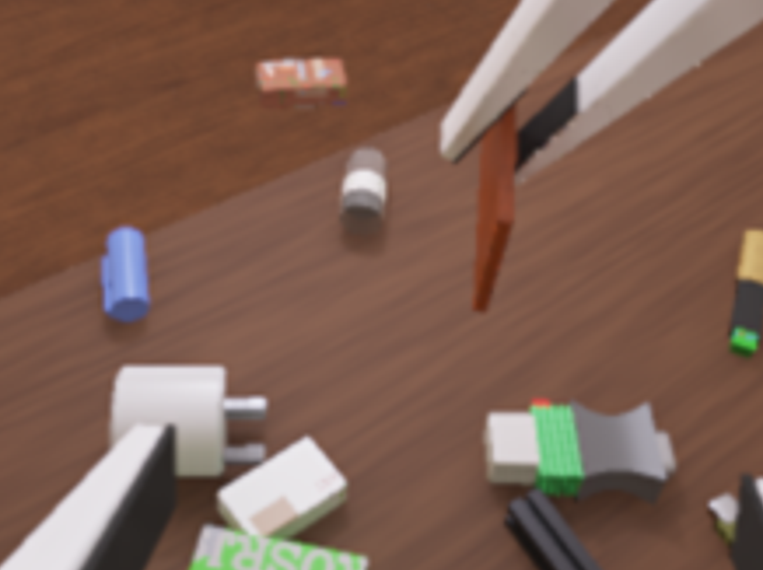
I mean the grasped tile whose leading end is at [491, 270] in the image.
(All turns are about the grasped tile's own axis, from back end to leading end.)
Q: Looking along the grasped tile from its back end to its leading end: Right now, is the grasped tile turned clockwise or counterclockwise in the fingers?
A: Clockwise
